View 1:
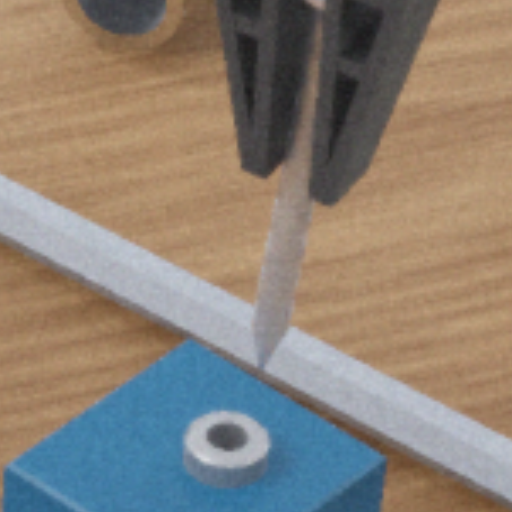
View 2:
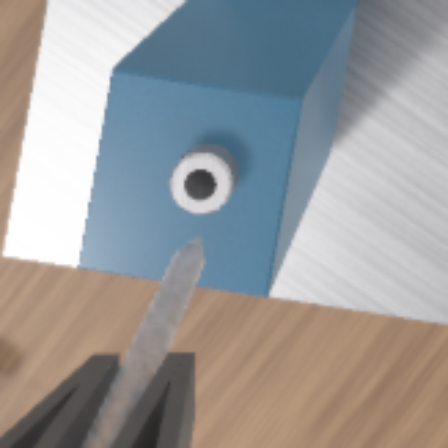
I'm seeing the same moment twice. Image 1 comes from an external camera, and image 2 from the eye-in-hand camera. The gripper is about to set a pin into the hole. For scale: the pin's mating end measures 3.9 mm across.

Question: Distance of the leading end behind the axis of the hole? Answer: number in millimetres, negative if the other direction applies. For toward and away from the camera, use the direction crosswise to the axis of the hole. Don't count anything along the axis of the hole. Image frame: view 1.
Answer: -2.6
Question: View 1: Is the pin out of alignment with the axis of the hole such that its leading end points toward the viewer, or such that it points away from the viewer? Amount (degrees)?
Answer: 2° away
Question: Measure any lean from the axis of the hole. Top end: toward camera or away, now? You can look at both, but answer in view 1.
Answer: toward
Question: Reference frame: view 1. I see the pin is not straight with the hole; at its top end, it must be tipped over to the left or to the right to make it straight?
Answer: It must be tipped to the left.
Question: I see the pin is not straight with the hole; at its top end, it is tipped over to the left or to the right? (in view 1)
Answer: It is tipped to the right.
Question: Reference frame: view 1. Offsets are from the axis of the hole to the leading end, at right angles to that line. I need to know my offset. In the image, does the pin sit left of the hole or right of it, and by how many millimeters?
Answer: Right of it, 2.7 mm
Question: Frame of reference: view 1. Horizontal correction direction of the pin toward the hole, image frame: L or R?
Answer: L
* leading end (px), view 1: [261, 366]
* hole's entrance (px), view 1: [227, 436]
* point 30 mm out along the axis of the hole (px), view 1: [250, 206]
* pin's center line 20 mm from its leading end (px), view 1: [291, 217]
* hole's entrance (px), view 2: [200, 184]
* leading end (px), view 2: [199, 237]
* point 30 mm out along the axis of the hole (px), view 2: [113, 315]
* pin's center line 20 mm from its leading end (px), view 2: [155, 334]
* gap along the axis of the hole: 11.8 mm
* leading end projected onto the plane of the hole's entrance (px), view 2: [226, 192]
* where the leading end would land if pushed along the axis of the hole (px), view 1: [252, 455]
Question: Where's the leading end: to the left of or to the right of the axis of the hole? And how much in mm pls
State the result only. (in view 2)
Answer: 3.6 mm right
